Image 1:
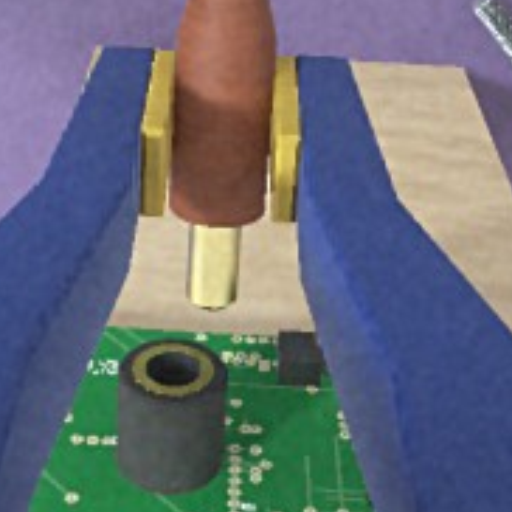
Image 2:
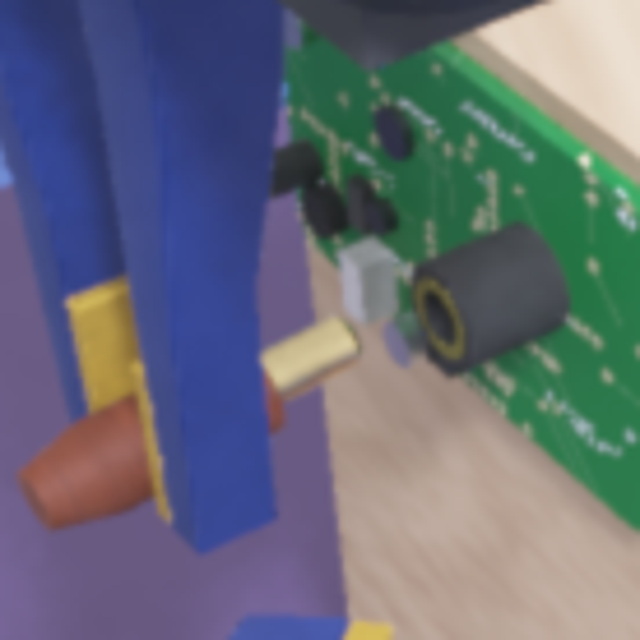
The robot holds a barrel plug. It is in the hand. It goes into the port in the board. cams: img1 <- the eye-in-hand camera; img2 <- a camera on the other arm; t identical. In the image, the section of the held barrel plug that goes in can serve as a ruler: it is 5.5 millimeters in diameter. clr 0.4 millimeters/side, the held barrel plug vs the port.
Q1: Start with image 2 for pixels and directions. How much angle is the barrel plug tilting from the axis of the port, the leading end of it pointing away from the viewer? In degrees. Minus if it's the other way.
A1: -4

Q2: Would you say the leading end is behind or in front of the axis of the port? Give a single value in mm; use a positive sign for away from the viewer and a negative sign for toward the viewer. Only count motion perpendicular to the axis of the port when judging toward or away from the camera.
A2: 3.2

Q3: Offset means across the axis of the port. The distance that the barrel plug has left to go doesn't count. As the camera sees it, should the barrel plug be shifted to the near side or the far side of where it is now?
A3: the near side

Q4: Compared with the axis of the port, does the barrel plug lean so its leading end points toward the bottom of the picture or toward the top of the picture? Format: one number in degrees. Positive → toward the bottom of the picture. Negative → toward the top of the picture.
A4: -4

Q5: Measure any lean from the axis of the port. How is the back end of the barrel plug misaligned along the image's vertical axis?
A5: Tilted down

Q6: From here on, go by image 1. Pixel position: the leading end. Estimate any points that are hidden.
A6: (211, 301)

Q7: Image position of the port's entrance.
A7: (173, 369)

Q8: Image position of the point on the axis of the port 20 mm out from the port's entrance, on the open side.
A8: (180, 208)

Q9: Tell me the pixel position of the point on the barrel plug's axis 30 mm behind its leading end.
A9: (227, 30)

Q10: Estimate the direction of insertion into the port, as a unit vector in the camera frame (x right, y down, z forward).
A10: [-0.05, 0.92, 0.39]

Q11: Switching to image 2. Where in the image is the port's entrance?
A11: (440, 318)

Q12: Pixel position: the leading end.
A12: (350, 336)

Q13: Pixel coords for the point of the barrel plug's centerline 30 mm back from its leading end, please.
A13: (90, 472)

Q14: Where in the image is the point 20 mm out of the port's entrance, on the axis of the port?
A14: (271, 393)

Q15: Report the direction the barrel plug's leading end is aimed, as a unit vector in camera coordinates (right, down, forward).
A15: [0.78, -0.49, 0.38]

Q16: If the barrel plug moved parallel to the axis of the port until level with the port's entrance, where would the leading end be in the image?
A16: (420, 305)

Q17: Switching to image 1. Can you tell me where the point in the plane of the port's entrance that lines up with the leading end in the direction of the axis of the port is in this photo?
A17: (207, 367)

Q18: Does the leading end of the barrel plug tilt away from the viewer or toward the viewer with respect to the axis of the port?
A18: toward

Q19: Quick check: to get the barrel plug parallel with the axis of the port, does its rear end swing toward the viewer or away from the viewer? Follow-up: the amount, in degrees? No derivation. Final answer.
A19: toward, 5°

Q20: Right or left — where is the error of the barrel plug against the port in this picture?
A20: Right
